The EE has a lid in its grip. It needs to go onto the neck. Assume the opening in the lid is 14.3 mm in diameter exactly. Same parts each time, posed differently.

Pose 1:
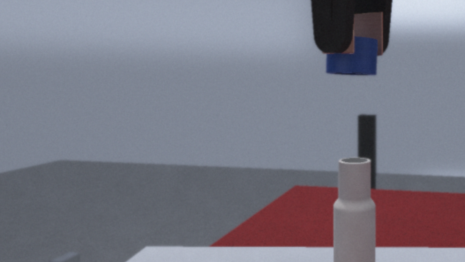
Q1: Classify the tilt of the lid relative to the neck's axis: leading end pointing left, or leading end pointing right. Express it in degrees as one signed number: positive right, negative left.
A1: -1.9
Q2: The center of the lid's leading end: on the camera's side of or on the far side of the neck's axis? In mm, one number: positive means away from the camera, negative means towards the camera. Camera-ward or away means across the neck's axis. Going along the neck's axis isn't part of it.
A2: -1.5
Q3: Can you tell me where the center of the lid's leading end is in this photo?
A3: (351, 74)
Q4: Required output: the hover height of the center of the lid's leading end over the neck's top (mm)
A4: 33.3 mm

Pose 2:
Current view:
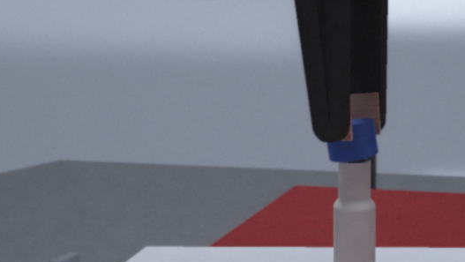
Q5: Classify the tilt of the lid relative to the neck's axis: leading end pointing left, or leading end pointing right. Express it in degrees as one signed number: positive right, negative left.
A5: 9.3
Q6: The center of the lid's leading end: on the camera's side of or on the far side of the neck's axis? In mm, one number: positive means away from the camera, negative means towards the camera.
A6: 0.0
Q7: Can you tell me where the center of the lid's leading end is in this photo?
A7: (354, 156)
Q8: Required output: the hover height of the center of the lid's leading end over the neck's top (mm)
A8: 1.7 mm

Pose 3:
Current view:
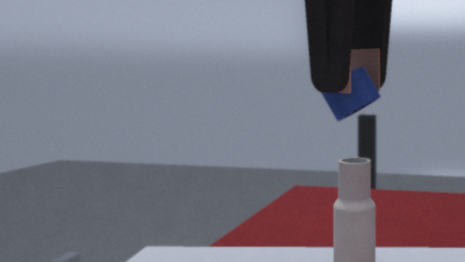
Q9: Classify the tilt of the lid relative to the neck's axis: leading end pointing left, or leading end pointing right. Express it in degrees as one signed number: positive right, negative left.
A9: 30.0
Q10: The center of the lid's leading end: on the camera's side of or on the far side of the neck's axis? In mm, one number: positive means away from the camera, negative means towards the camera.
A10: -1.4
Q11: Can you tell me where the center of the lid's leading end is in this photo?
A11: (359, 109)
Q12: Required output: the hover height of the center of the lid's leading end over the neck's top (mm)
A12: 20.0 mm
